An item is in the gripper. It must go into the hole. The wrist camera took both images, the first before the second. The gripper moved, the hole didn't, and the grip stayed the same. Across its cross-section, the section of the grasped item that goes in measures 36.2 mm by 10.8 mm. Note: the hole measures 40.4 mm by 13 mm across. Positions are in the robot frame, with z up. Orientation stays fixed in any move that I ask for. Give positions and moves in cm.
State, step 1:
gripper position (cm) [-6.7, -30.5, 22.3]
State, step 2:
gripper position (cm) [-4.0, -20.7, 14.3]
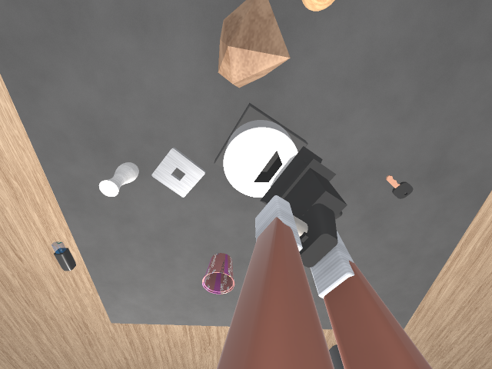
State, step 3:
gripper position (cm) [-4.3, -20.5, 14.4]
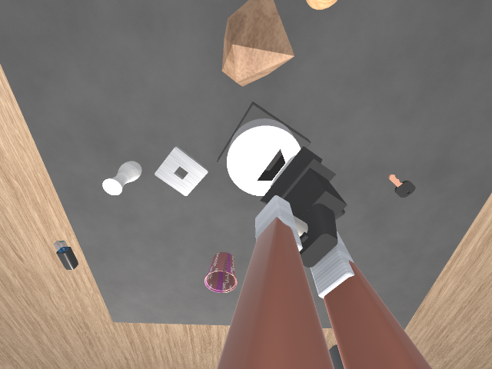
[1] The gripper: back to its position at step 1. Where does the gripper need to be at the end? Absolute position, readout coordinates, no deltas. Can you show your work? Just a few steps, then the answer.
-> Now at [-4.3, -20.5, 14.4]
Move by [-2.4, -10.0, 7.9]
x: -4.3 - 2.4 = -6.7
y: -20.5 - 10.0 = -30.5
z: 14.4 + 7.9 = 22.3
=> [-6.7, -30.5, 22.3]
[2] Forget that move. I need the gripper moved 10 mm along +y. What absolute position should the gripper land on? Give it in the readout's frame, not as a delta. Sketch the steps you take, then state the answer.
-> Now at [-4.3, -20.5, 14.4]
Move by [0.0, 1.0, 0.0]
x: -4.3 + 0.0 = -4.3
y: -20.5 + 1.0 = -19.5
z: 14.4 + 0.0 = 14.4
=> [-4.3, -19.5, 14.4]
